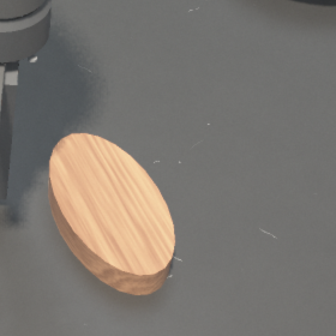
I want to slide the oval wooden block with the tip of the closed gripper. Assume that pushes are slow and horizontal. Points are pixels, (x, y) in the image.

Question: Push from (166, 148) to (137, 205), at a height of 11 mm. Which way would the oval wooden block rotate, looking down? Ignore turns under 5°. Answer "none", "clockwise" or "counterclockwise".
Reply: clockwise
